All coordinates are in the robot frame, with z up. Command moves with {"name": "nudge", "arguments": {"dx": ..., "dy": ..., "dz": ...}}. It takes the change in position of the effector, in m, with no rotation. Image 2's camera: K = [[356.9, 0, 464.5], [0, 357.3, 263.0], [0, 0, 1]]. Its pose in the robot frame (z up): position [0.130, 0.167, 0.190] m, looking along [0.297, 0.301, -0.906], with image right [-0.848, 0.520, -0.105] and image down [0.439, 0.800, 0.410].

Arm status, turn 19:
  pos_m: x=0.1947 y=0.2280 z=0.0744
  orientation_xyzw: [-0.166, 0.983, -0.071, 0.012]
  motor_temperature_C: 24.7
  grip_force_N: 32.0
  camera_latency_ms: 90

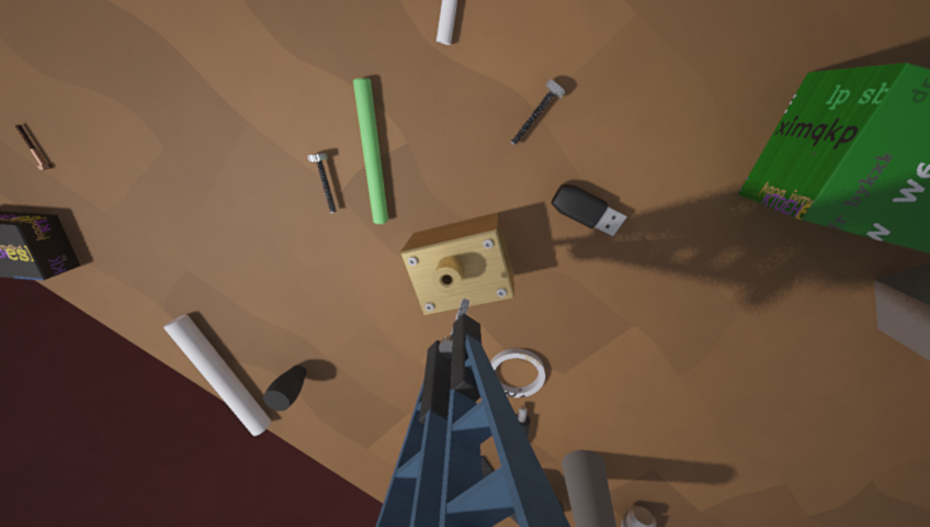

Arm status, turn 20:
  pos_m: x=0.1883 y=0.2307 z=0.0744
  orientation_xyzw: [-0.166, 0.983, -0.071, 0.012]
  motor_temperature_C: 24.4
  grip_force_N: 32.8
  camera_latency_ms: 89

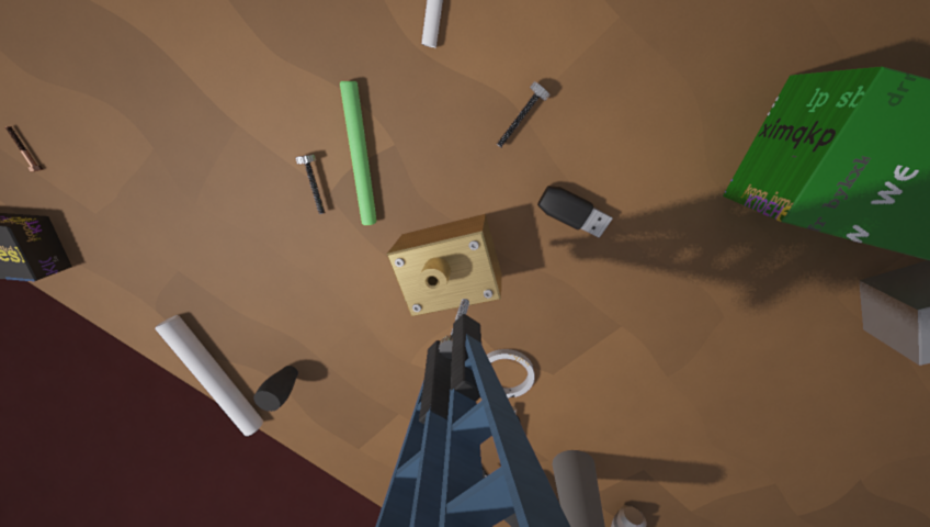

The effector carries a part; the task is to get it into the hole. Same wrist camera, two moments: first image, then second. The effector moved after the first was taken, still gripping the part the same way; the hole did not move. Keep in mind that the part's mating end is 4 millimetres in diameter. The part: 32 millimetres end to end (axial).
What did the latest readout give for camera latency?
89 ms
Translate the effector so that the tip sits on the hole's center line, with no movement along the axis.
{"name": "nudge", "arguments": {"dx": 0.0113, "dy": -0.0129, "dz": 0.0000}}
